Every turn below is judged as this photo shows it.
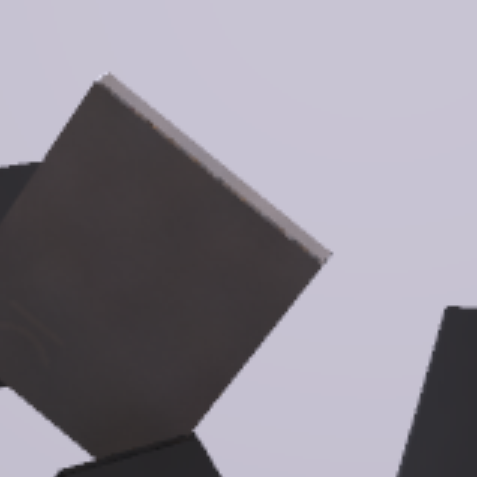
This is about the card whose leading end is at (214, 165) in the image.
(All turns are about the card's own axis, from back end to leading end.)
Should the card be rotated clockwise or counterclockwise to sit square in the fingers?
clockwise
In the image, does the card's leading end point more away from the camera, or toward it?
toward
